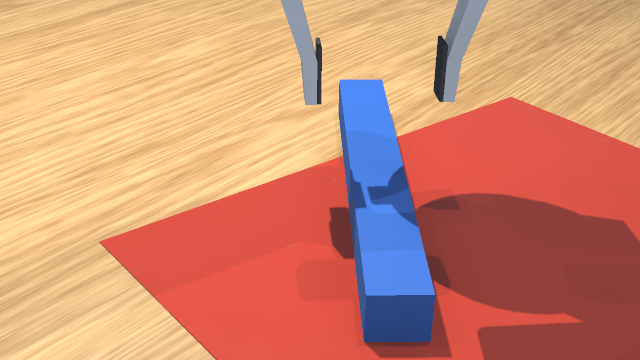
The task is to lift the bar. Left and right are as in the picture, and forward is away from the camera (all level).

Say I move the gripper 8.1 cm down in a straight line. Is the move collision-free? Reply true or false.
false
